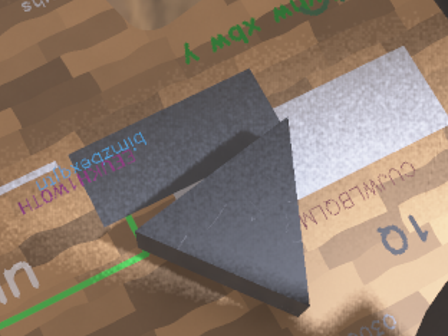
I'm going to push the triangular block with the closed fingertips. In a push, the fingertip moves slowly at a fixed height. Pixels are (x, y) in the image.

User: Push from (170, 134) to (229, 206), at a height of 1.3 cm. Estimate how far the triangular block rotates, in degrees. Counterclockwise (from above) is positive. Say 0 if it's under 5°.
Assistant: 0
